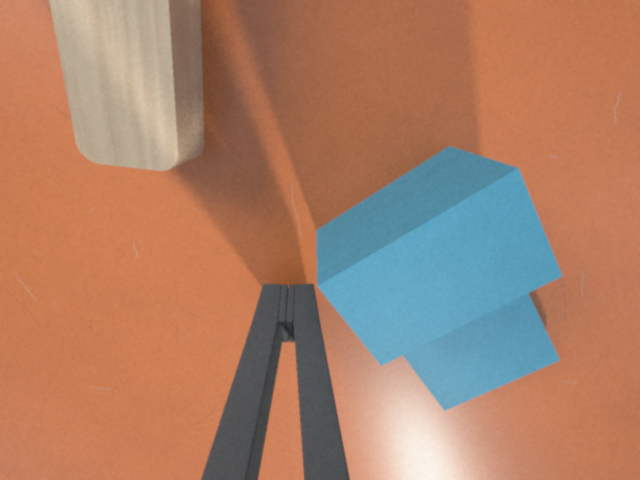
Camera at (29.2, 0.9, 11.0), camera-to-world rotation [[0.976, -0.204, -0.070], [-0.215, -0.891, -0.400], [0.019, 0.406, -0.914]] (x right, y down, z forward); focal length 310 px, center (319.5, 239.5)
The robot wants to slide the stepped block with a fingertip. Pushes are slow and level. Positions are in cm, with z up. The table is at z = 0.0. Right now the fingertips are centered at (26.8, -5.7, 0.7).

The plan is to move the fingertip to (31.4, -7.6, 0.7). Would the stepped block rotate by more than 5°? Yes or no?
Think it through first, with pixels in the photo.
The push goes from (289, 296) to (411, 313).
In the photo, it goes mostly right.
The center of mass is at (435, 280). Projected to the push's height, it's at (428, 269).
The push's line passes below the center of mass.
Pushing right, below the center of mass, turns it counterclockwise.
Answer: Yes

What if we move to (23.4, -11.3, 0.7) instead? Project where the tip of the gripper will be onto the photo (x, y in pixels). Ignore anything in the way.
(250, 406)
